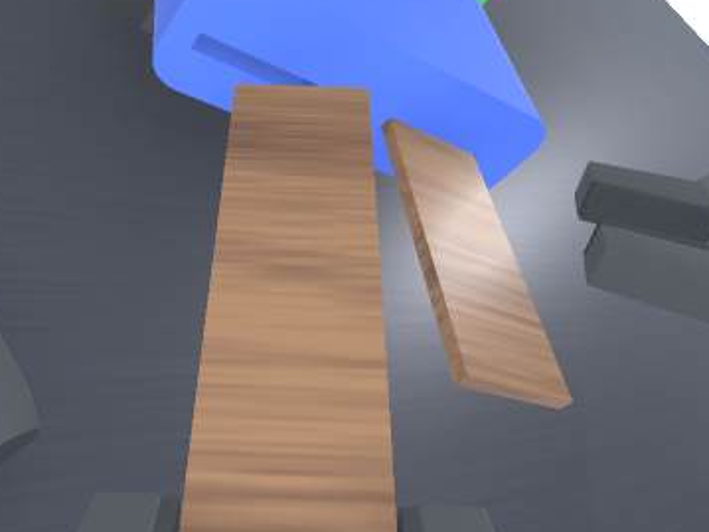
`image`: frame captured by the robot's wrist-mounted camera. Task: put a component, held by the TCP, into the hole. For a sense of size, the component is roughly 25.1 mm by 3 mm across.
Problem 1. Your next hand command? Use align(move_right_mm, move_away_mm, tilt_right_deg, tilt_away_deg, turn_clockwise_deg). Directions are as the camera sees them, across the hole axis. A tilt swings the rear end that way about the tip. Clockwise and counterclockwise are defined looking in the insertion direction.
align(-7.9, -2.9, 8, -1, 33)
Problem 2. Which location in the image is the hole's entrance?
(256, 67)
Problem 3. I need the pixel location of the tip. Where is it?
(301, 91)
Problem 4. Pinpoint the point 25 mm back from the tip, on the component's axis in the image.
(298, 195)
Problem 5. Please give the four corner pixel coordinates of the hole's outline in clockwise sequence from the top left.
(200, 32), (317, 84), (306, 98), (190, 48)
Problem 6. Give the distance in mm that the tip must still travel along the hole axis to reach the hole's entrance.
5.4 mm
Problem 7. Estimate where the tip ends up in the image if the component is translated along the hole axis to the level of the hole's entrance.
(298, 72)
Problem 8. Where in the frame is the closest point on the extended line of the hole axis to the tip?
(258, 85)
